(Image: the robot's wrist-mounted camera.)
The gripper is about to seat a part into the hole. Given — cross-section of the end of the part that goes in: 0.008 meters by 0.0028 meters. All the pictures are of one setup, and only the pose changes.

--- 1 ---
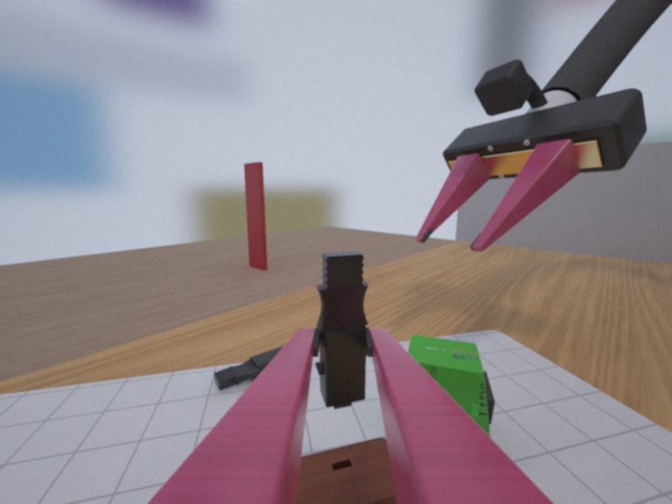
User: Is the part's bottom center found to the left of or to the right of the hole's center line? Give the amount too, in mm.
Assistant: Right, 0.1 mm

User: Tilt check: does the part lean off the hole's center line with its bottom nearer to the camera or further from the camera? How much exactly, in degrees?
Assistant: 0°

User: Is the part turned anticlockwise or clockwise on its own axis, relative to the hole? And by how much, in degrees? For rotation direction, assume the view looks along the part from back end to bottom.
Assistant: 0°

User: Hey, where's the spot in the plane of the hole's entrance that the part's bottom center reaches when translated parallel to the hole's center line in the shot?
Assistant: (341, 464)

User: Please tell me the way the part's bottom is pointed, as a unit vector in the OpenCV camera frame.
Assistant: [0.00, 0.98, 0.18]

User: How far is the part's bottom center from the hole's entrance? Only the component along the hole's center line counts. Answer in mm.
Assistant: 29.5 mm

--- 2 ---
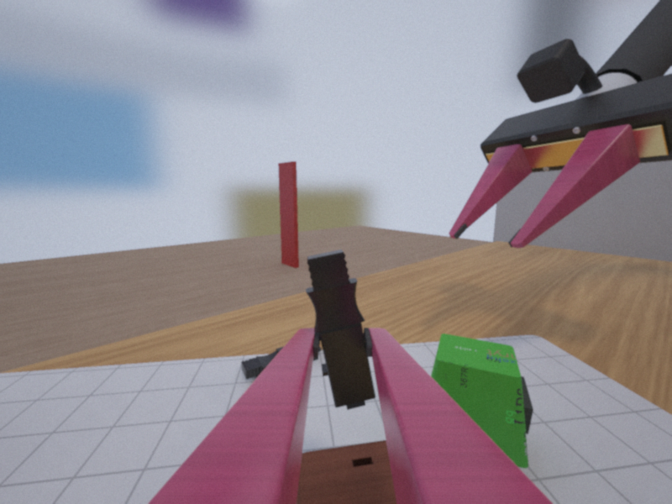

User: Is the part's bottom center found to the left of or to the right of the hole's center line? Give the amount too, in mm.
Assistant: Left, 3.2 mm

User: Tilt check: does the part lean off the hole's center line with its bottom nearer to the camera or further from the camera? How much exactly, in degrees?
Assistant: Nearer, 1°

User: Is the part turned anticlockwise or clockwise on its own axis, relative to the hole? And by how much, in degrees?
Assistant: Clockwise, 4°

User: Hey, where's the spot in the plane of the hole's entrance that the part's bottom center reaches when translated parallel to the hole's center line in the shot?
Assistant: (355, 455)

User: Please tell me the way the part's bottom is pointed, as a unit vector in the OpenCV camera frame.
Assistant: [0.19, 0.97, 0.14]

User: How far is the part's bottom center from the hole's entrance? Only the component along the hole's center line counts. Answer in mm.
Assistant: 24.6 mm

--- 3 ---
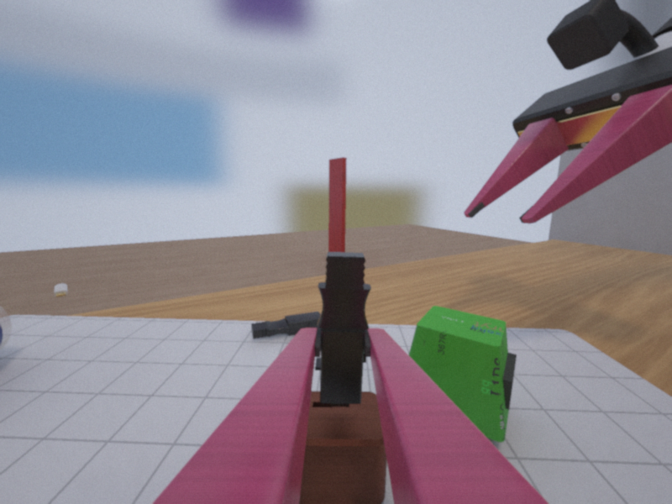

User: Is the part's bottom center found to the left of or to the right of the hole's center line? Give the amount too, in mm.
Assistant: Right, 7.6 mm

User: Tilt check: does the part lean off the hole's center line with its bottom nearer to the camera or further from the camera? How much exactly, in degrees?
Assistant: Further, 1°

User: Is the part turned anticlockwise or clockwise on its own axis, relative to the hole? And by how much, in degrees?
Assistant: 0°

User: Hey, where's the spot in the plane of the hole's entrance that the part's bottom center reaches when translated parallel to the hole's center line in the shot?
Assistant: (339, 413)

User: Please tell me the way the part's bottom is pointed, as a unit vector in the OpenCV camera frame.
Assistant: [-0.03, 0.98, 0.20]

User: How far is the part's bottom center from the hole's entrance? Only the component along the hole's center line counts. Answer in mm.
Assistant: 4.5 mm

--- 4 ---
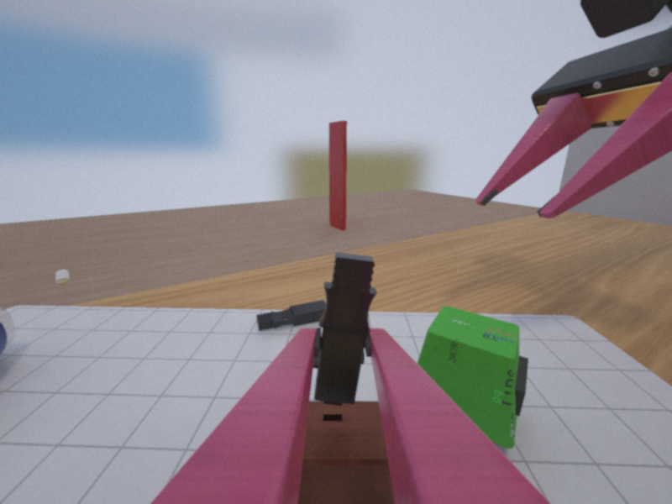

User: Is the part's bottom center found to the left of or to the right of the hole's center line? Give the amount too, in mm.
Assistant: 0.0 mm

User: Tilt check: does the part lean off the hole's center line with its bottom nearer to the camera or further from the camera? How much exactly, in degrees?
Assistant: Nearer, 3°

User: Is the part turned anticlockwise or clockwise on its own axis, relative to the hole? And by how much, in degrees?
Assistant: 0°

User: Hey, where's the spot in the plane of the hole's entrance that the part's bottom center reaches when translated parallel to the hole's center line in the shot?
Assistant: (332, 420)

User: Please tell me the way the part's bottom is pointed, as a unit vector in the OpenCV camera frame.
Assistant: [-0.13, 0.96, 0.24]

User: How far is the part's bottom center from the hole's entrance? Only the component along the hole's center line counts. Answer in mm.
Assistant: 9.7 mm

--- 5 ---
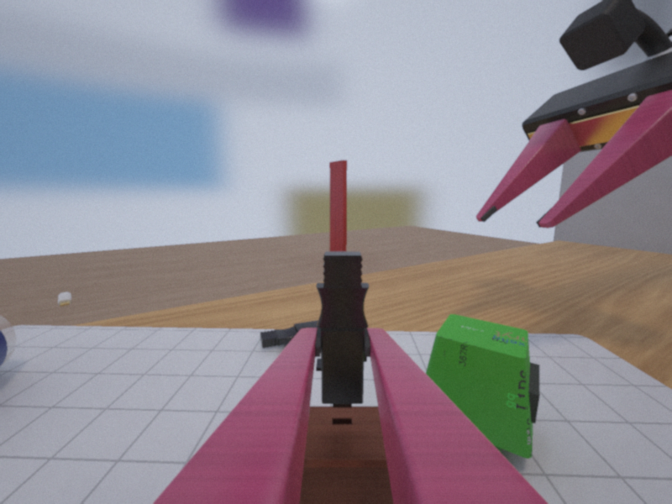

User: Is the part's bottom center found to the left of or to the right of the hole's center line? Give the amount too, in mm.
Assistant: 0.0 mm

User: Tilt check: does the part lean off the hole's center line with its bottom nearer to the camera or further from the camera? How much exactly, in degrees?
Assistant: 0°

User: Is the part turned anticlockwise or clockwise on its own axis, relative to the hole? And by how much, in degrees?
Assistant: 0°

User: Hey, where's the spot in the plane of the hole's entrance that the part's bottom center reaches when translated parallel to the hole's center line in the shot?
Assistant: (342, 421)

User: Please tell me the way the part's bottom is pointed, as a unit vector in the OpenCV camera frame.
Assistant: [0.00, 0.98, 0.18]

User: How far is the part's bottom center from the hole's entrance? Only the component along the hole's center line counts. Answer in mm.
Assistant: 7.6 mm

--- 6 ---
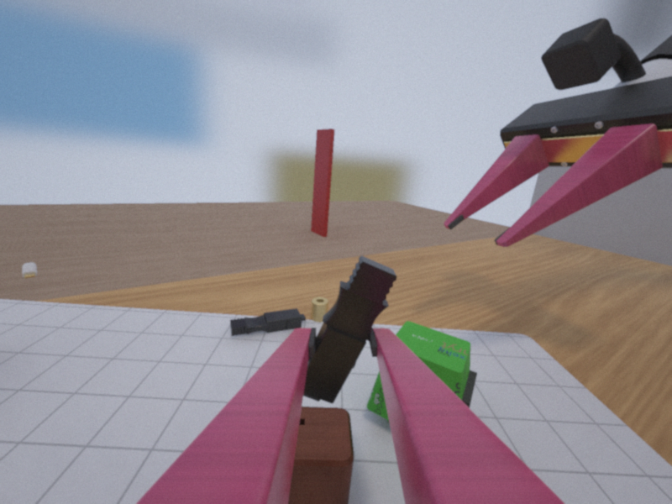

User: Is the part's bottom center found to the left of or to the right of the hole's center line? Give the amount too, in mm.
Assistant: Right, 6.2 mm

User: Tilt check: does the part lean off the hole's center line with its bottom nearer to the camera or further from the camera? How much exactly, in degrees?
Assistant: Further, 1°

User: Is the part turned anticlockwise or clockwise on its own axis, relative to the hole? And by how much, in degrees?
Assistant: Clockwise, 3°

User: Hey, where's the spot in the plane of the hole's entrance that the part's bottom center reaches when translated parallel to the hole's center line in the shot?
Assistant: (308, 437)

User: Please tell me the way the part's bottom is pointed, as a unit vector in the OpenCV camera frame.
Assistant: [-0.41, 0.88, 0.25]

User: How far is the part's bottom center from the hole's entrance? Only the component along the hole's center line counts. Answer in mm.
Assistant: 23.0 mm

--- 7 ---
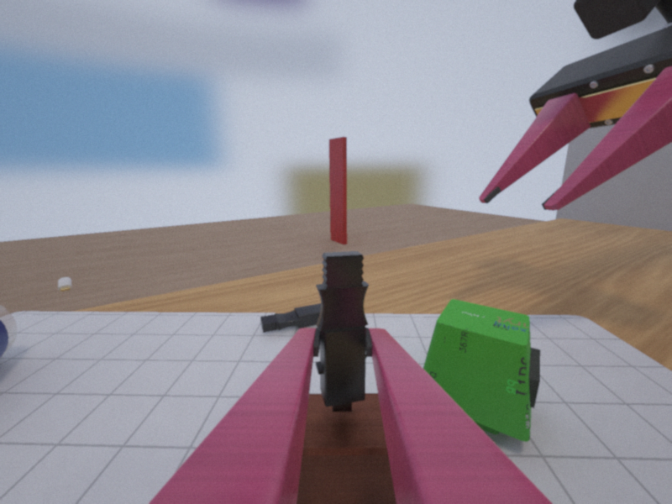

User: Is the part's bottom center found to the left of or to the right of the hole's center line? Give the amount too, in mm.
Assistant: 0.0 mm

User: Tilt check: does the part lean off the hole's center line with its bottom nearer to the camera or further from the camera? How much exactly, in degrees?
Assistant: Nearer, 4°

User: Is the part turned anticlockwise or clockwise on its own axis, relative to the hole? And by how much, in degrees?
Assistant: Anticlockwise, 14°

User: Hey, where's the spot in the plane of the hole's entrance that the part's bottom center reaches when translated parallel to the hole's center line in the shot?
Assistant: (342, 411)

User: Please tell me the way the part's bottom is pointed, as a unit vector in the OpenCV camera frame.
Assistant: [0.00, 0.98, 0.18]

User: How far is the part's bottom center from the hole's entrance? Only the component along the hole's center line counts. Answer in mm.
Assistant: 2.9 mm

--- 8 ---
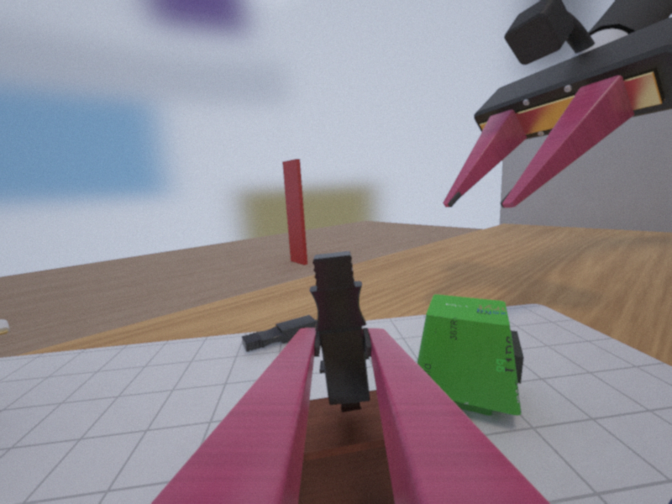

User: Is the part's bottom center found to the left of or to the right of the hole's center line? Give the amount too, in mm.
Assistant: Left, 0.2 mm

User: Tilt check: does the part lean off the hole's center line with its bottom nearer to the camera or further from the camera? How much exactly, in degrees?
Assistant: Further, 1°

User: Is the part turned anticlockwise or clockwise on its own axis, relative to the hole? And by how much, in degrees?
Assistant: Clockwise, 9°

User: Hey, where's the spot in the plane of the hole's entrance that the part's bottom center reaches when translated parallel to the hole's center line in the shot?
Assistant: (350, 410)

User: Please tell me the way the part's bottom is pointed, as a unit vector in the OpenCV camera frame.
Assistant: [0.12, 0.97, 0.20]

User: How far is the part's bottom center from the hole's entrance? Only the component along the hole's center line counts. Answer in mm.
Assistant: 3.1 mm
